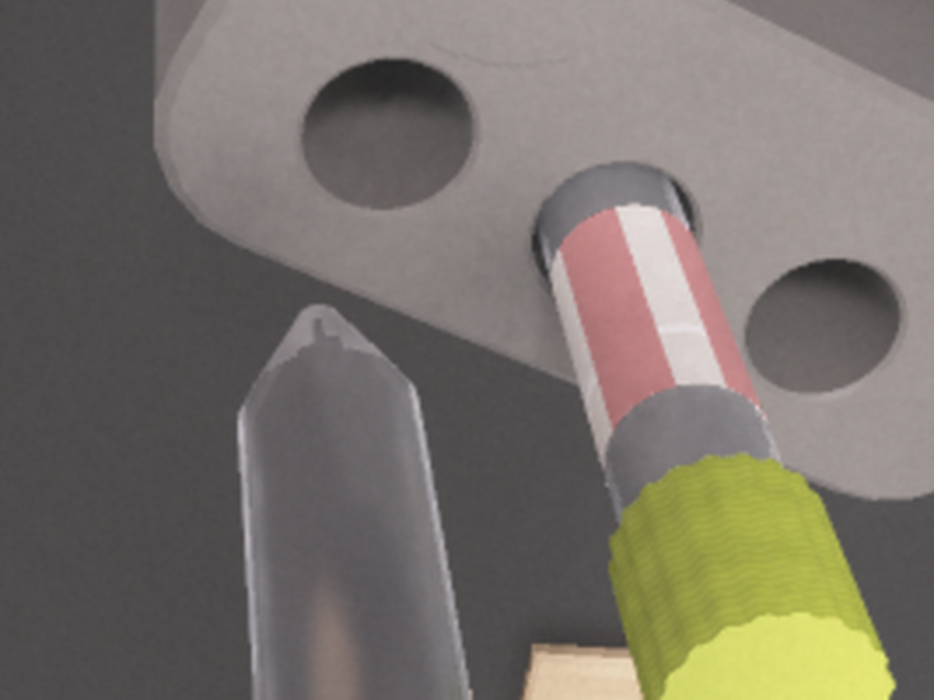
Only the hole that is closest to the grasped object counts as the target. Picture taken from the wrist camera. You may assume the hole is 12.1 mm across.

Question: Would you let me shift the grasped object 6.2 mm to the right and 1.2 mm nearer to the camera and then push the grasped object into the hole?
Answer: No. Swing the grasped object's rear end 2° nearer to the camera, pivoting on its tip. Then make that move, and push it straight in.
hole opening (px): (388, 138)
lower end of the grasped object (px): (318, 322)
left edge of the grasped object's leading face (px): (296, 325)
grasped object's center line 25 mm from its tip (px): (352, 616)
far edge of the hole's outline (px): (398, 212)
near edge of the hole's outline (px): (378, 62)
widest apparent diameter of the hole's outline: 174 px
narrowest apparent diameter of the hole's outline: 149 px
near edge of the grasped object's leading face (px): (315, 304)
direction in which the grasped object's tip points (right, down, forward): [-0.17, -0.42, 0.89]
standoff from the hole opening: 18.6 mm
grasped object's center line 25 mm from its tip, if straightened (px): (347, 601)
